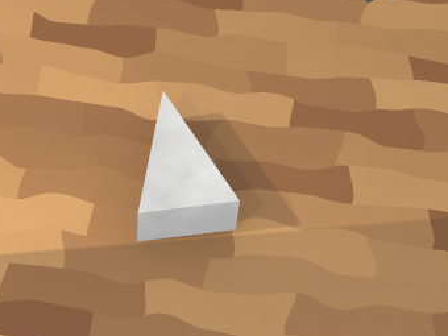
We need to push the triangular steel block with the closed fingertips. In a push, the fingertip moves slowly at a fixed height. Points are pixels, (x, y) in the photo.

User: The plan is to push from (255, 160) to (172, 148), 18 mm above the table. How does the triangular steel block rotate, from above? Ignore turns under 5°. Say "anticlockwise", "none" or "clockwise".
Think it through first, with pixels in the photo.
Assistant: In the photo, it goes mostly left.
The center of mass is at (178, 181). Projected to the push's height, it's at (179, 177).
The push's line passes above the center of mass.
Pushing left, above the center of mass, turns it counterclockwise.
Answer: anticlockwise
